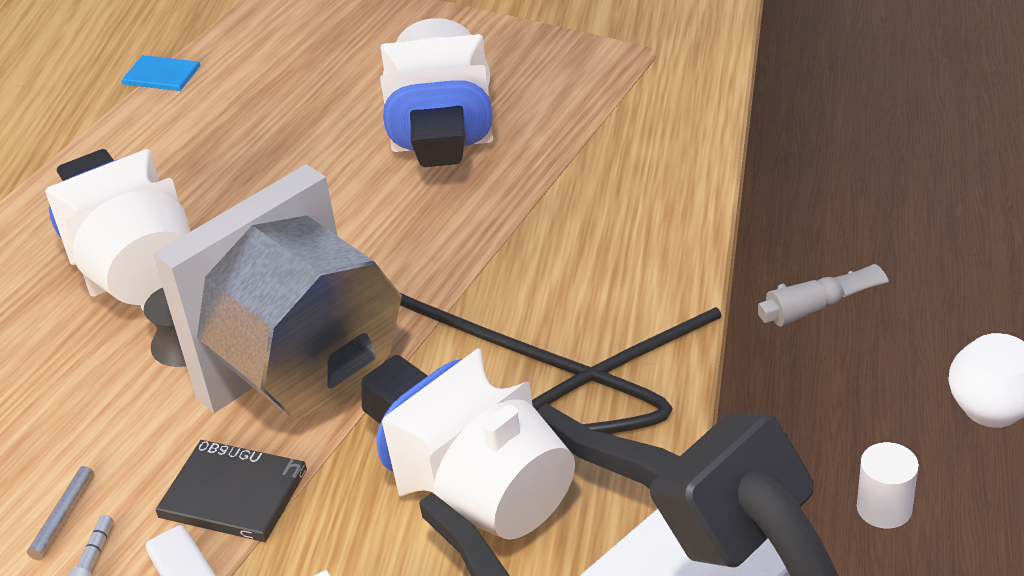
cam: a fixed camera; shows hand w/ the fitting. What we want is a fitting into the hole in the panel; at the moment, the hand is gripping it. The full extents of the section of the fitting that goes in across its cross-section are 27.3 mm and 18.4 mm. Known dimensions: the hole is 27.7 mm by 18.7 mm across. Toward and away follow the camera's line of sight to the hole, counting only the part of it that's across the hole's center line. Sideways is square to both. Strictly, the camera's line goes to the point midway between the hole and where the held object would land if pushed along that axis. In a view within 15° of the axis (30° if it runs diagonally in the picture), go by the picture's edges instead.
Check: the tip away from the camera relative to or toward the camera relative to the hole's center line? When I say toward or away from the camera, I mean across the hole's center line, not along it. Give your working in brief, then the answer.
Tip at [382, 380], hole at [350, 359]
Gap along the axis ≈ 18.7 mm
Pushed straight in, it lands at [355, 359]
Its miss has a component of 4.5 px away from the camera
Scale that way ≈ 1.44 px/mm
Offset = 4.5 / 1.44 = 3.1 mm
=> Away

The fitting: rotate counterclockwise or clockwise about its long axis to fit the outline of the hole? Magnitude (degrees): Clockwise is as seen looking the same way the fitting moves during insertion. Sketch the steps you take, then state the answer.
Across its tip, its midline runs from [359, 396] to [404, 364]
Matched to the hole, that would run from [359, 395] to [404, 364]
So it's rolled about 2° counterclockwise
=> Clockwise, 2°

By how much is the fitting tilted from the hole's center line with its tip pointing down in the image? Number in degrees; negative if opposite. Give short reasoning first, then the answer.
Tip at [382, 380]
50 mm back along its center line: [459, 437]
If it were straight, that would be at [459, 437]
The difference has a component of 0.0 px down in the image
At about 2.44 px/mm, that's 0.0 / 2.44 = 0.0 mm
Its tail end leans asin(0.0 / 50) = 0° that way
=> 0

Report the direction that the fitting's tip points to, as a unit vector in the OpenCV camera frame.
[-0.68, -0.44, 0.58]

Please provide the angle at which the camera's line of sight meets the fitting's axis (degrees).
53°

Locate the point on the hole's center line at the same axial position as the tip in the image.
[377, 379]
